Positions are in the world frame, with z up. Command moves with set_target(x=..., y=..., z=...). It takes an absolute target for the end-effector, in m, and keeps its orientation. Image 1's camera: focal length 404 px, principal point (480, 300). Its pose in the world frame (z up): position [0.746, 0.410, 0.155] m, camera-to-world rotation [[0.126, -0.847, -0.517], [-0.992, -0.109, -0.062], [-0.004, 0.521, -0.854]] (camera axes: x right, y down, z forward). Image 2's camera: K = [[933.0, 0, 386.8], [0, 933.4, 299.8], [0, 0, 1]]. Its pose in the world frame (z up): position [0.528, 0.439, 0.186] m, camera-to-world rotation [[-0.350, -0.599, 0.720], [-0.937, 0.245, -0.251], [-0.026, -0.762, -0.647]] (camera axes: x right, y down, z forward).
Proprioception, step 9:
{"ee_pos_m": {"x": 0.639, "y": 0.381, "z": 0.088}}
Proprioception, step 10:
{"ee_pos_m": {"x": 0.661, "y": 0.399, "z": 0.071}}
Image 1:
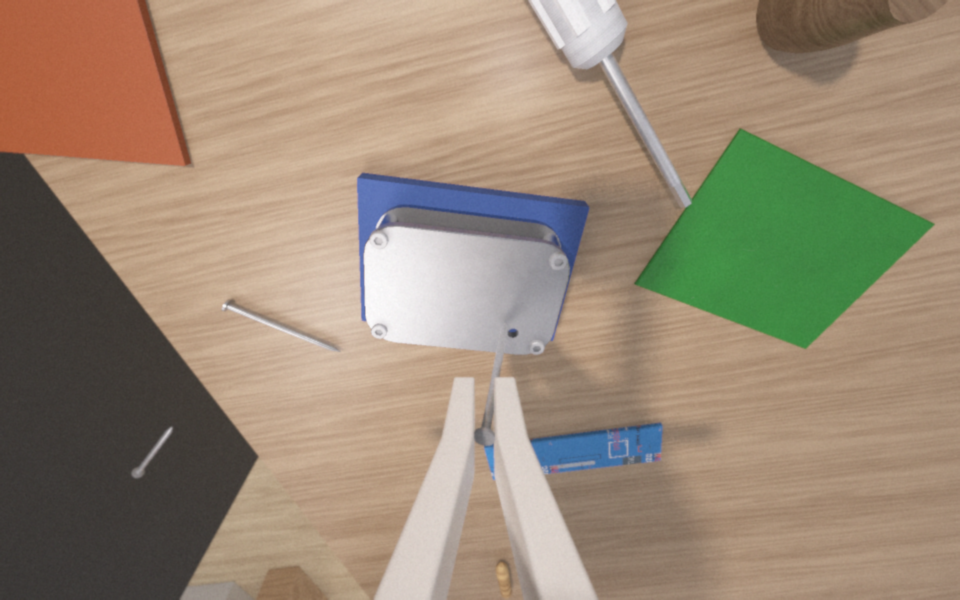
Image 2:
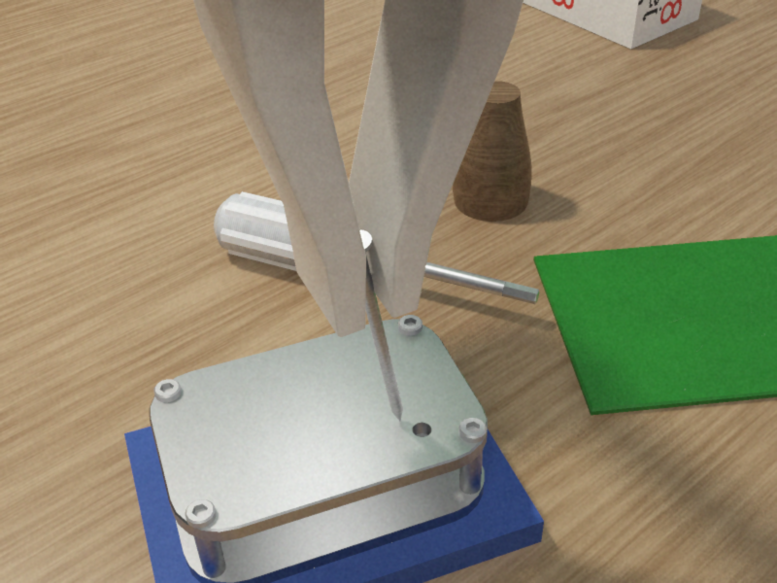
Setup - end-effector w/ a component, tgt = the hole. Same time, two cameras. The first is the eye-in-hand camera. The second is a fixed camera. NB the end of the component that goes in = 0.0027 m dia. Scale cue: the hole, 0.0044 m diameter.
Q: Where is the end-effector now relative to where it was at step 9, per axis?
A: {"x": 0.022, "y": 0.018, "z": -0.017}
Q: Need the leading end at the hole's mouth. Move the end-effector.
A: set_target(x=0.657, y=0.395, z=0.071)
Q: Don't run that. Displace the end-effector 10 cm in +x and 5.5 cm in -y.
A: set_target(x=0.761, y=0.344, z=0.071)
